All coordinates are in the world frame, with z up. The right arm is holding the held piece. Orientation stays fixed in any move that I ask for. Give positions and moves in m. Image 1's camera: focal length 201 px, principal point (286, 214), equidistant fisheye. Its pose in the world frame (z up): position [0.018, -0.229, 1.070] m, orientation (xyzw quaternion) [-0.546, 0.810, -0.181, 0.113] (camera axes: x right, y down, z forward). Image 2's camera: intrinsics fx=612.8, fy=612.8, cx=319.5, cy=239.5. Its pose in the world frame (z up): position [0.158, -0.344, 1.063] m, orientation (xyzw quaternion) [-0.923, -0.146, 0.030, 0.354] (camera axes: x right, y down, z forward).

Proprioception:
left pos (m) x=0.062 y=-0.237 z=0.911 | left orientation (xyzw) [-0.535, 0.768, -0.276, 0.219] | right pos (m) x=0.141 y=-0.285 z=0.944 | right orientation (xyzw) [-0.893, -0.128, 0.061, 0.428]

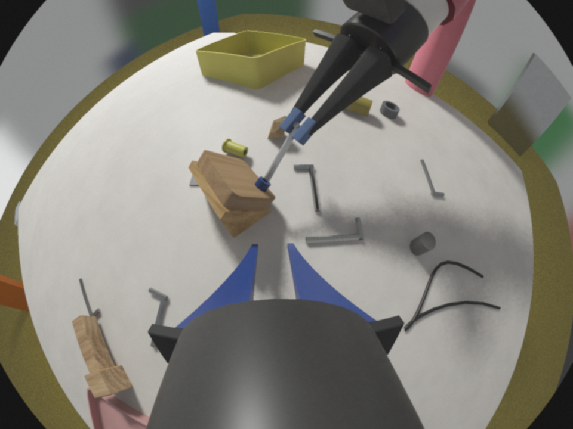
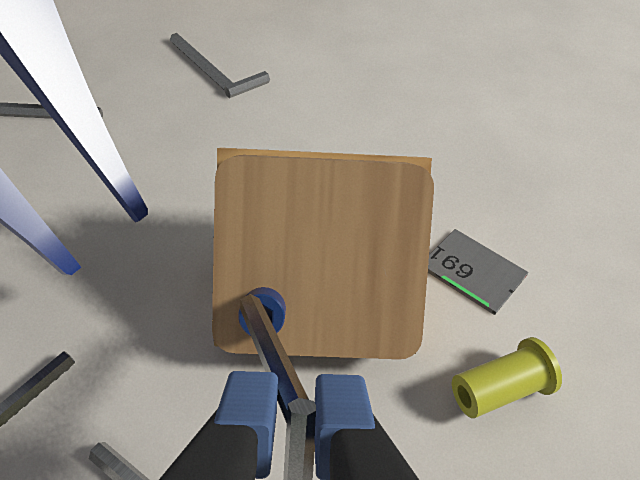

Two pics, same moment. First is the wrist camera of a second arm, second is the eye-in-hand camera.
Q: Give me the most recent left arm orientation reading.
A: [-0.535, 0.768, -0.276, 0.219]
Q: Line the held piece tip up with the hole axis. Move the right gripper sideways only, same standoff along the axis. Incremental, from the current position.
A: x=0.004 y=-0.002 z=-0.004
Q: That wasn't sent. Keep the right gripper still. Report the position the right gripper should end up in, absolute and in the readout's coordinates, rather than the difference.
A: x=0.141 y=-0.285 z=0.944
